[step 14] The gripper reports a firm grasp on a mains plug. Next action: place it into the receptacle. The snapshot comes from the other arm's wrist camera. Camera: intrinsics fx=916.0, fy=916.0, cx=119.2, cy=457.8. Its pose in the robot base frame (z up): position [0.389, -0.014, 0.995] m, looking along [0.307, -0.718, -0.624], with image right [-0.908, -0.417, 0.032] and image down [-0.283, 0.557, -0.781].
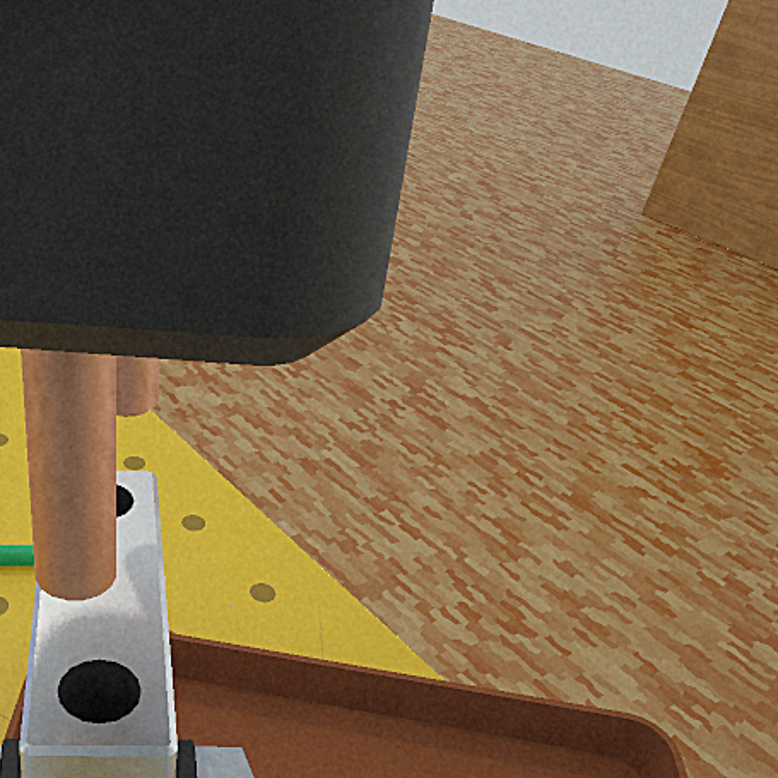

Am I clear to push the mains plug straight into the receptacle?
Not yet. Roll the mains plug 9.3 degrees anticlockwise, as seen from its back end. Then slide it straight in.
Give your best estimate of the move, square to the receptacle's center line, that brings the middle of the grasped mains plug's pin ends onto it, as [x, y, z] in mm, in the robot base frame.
[0.2, 0.1, 0.0]
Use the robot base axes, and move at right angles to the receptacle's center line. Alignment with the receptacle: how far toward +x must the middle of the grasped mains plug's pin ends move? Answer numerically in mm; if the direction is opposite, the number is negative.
0.2
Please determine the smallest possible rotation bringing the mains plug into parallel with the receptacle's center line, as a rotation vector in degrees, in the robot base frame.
[1, -1, 0]
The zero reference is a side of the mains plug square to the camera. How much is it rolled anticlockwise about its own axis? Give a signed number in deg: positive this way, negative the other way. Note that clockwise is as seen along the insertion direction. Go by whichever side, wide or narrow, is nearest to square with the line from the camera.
-9.8
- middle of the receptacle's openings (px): [100, 583]
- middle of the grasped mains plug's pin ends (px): [105, 480]
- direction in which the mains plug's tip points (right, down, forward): [0.00, 0.83, 0.55]
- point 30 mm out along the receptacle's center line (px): [106, 122]
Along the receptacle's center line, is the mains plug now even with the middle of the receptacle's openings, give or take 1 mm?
no
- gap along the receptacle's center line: 8.4 mm
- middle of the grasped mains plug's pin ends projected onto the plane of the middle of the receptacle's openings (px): [103, 583]
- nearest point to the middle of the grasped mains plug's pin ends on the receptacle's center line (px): [102, 480]
